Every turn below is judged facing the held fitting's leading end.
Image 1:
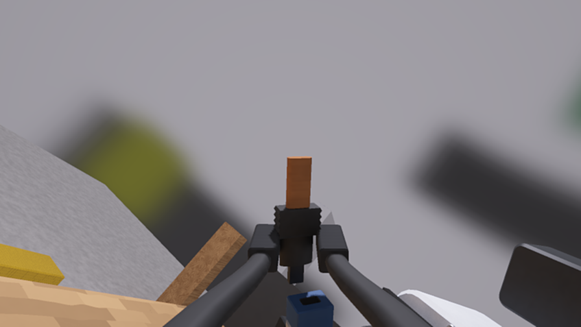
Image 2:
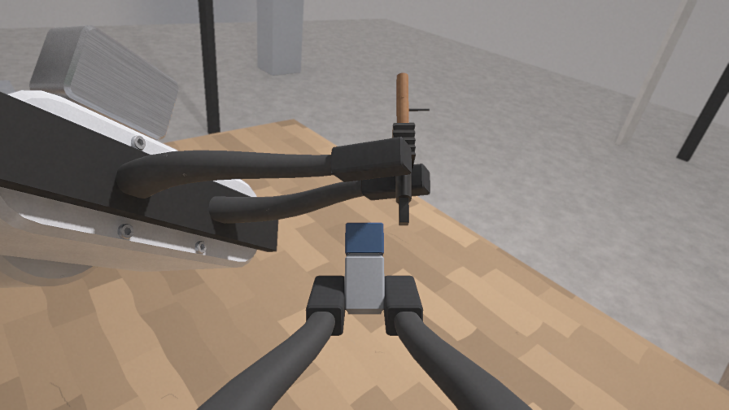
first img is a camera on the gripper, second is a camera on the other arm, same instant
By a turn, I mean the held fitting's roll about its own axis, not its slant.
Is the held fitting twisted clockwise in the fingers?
yes
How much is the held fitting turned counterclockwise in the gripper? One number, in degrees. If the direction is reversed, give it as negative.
-20
